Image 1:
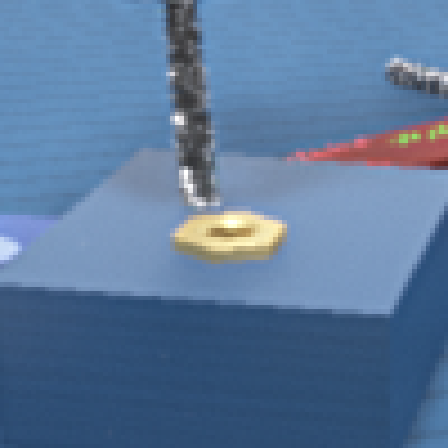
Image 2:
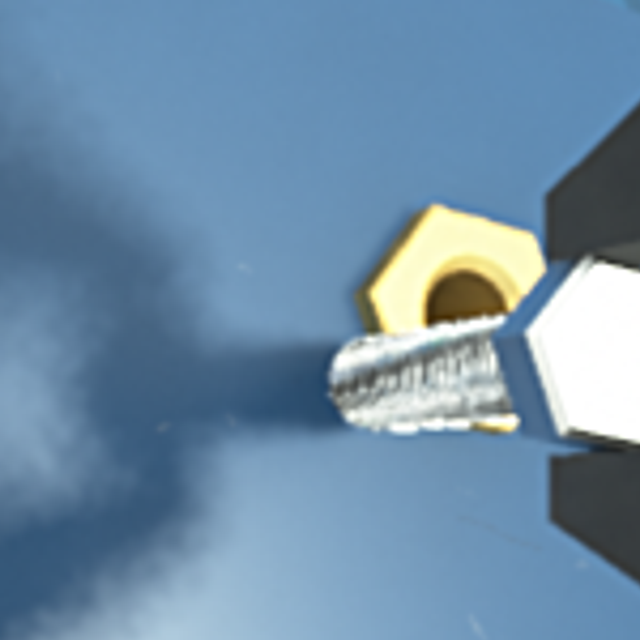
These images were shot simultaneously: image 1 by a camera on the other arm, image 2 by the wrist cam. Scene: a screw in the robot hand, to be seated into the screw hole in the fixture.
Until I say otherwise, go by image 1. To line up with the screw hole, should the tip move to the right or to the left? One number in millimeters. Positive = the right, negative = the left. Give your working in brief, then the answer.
Tip at (201, 205), screw hole at (229, 228)
Gap along the axis ≈ 0.8 mm
Pushed straight in, it lands at (201, 208)
Its miss has a component of 27.9 px to the left
Scale that way ≈ 5.39 px/mm
Offset = 27.9 / 5.39 = 5.2 mm
Answer: +5.2
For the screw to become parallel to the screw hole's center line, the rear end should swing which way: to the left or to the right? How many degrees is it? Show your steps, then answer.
Tip at (201, 205)
30 mm back along its center line: (184, 46)
If it were straight, that would be at (195, 49)
The difference has a component of 11.8 px to the left
At about 5.49 px/mm, that's 11.8 / 5.49 = 2.1 mm
Its rear end leans asin(2.1 / 30) = 4° that way, so its tip points to the right
Answer: 4° right
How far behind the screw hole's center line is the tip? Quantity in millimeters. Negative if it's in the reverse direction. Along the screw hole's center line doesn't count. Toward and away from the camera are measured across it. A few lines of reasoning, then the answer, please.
Image 1: tip at (201, 205), screw hole at (229, 228)
Image 2: tip at (370, 384), screw hole at (475, 318)
Let g be the gap along the axis, d the offset away from image 1's camera, and s the offset to the right in image 1
s ≈ -5.2 mm
In image 1 it looks 4.6 mm out along the axis: 0.95 g + 0.32 d = 4.6
In image 2 it looks -10.2 mm out along the axis: 0.57 g - 0.81 d + 0.14 s = -10.2
Solving: g = 0.7 mm, d = 12.2 mm
Answer: +12.2
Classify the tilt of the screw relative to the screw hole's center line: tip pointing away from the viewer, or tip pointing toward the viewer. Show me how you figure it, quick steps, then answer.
If it were straight, the screw would be seen about 72° from end-on
It's seen about 82° from end-on
Its rear end leans 82 - 72 = 10° away from the viewer, so its tip points toward the viewer
Answer: Toward
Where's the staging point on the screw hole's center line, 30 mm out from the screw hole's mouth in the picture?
(225, 69)
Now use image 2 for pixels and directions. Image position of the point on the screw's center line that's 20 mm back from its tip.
(466, 373)
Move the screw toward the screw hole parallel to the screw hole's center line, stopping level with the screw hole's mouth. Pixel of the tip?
(366, 385)
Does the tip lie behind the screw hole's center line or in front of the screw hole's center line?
In front
